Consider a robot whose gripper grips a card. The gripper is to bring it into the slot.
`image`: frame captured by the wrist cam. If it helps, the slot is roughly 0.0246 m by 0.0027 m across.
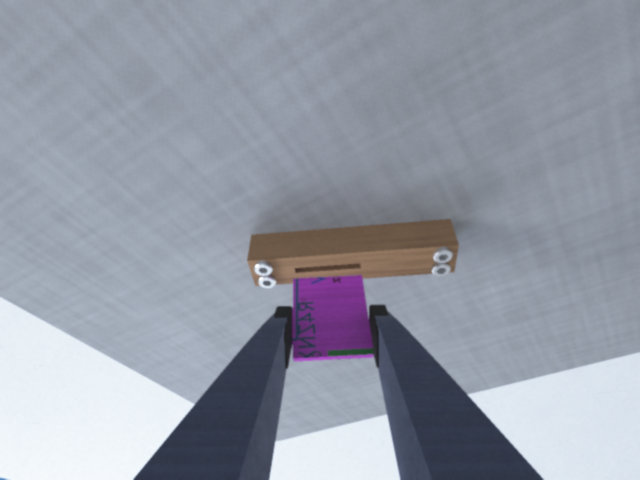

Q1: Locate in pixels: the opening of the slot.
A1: (327, 268)

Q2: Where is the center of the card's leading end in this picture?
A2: (327, 278)

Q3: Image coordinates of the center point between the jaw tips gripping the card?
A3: (331, 321)

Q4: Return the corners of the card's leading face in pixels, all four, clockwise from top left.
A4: (292, 278), (362, 274), (361, 278), (293, 282)

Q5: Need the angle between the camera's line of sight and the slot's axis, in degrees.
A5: 47.8 degrees

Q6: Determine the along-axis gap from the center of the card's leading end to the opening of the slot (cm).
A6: 0.98 cm

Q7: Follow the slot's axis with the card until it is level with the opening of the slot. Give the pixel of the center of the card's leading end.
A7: (327, 257)

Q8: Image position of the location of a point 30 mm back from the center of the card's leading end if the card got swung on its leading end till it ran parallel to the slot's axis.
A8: (328, 354)

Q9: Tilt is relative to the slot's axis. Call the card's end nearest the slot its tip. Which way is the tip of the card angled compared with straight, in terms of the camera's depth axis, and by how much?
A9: Away from the camera, 1.9°

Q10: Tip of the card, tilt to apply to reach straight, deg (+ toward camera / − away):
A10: 1.9°

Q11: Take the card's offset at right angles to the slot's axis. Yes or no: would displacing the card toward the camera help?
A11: No

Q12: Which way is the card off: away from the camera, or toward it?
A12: toward

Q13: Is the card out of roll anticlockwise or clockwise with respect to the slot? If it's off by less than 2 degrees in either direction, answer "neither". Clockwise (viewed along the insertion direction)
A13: Clockwise

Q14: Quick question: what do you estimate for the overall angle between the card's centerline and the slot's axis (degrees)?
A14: 3.0 degrees
